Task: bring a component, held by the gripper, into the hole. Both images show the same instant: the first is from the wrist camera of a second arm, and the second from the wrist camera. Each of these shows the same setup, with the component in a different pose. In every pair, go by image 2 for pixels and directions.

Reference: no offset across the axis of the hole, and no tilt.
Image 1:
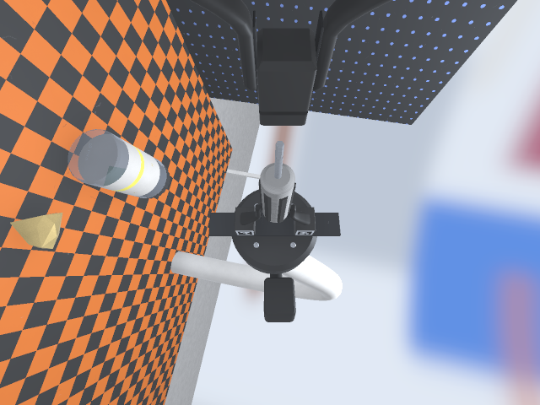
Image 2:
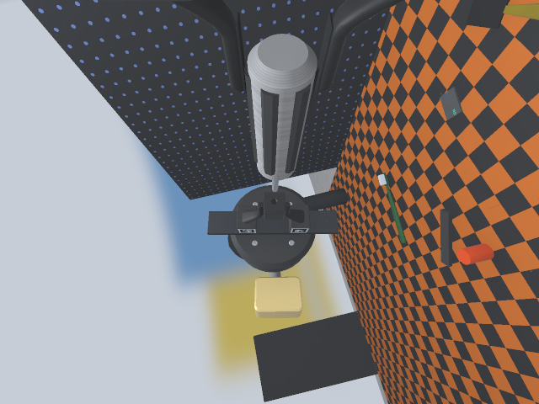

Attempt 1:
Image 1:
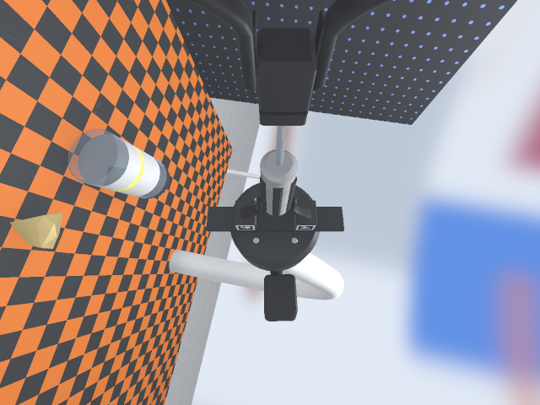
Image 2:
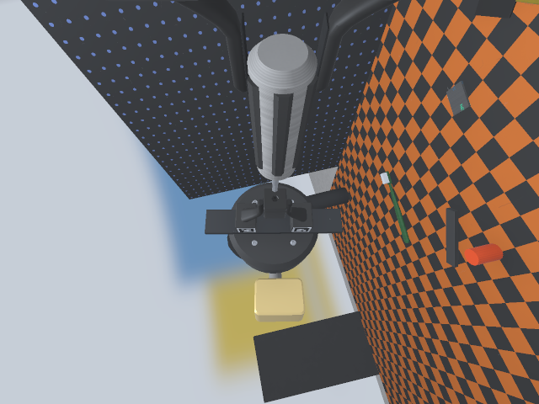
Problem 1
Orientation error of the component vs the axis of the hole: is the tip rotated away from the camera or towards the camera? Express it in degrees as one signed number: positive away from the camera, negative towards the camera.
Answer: 0

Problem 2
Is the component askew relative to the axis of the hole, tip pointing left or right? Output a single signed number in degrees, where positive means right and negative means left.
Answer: 0
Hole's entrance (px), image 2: (275, 198)
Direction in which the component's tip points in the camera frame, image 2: [0.00, 0.34, 0.94]
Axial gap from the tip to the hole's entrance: 10.9 mm

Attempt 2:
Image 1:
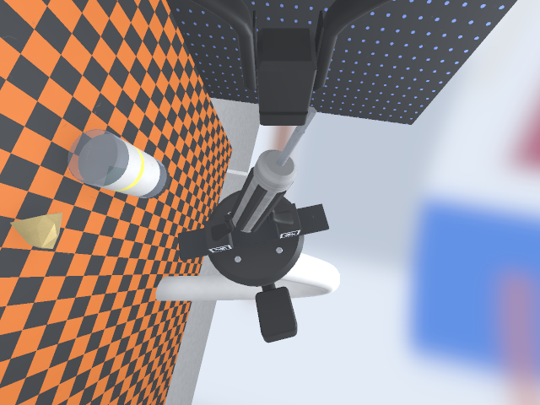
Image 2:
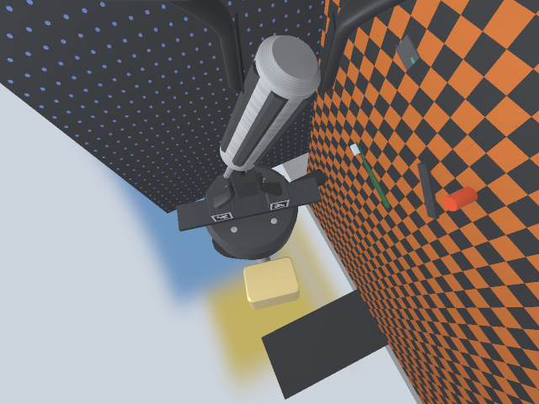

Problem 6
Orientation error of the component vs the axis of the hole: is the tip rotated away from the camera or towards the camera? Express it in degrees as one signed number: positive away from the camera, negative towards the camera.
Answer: +11

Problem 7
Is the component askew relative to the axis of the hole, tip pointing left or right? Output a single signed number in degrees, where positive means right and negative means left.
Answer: -18
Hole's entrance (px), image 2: (243, 172)
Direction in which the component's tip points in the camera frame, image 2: [-0.35, 0.24, 0.90]
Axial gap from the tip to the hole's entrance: 0.7 mm
